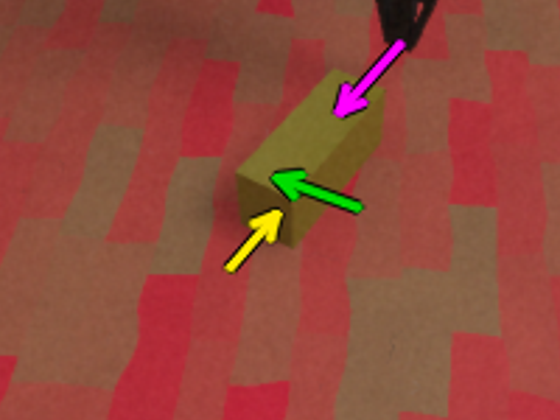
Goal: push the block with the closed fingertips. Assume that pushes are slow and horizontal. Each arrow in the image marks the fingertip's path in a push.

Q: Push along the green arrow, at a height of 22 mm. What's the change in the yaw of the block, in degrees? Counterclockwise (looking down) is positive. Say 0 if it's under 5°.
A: -28
